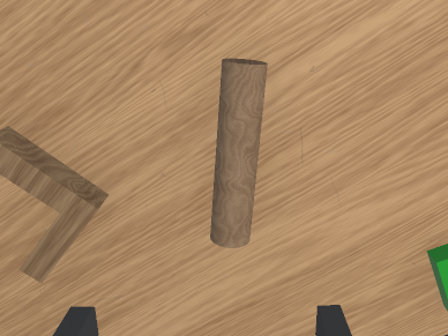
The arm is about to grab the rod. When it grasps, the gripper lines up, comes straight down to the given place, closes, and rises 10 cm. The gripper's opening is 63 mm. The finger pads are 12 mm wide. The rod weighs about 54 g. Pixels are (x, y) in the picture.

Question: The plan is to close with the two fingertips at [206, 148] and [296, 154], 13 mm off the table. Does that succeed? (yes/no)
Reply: yes
